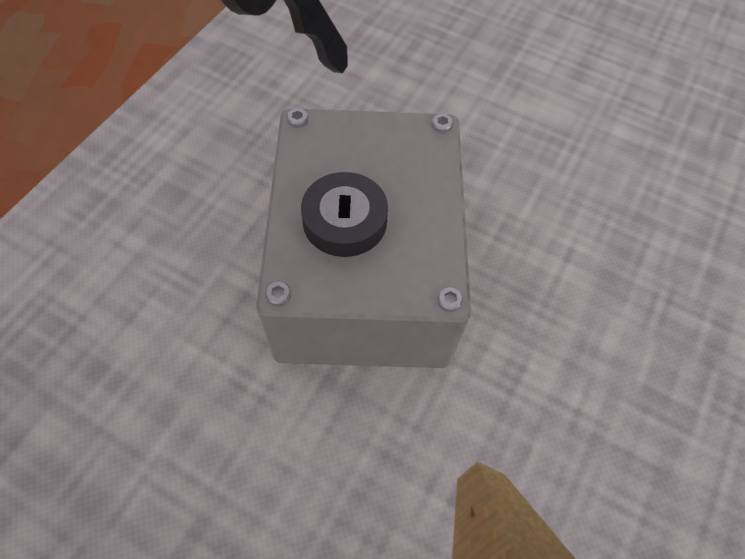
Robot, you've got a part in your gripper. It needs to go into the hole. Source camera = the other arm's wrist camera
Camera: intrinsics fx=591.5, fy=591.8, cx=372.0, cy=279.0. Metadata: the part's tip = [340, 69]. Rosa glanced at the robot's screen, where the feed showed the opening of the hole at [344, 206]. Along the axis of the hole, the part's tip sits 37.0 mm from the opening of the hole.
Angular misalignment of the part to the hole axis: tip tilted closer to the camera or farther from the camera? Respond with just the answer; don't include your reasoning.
closer
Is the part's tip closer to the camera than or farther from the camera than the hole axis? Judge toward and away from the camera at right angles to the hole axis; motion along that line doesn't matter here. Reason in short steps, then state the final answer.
Tip at [340, 69], hole at [344, 206]
Gap along the axis ≈ 37.0 mm
Pushed straight in, it lands at [343, 177]
Its miss has a component of 29.5 px farther from the camera
Scale that way ≈ 3.05 px/mm
Offset = 29.5 / 3.05 = 9.7 mm
Answer: farther
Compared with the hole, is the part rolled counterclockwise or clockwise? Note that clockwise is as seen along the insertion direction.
clockwise
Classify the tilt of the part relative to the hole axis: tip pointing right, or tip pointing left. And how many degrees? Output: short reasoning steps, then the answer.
Tip at [340, 69]
10 mm back along its center line: [317, 32]
If it were straight, that would be at [339, 29]
The difference has a component of 22.5 px left
At about 5.01 px/mm, that's 22.5 / 5.01 = 4.5 mm
Its upper end leans asin(4.5 / 10) = 27° that way, so its tip points right
Answer: 27 degrees right
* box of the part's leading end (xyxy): [333, 64, 347, 73]
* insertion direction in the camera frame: [-0.03, 0.47, 0.88]
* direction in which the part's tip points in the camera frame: [0.43, 0.45, 0.79]
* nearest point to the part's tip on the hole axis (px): [342, 102]
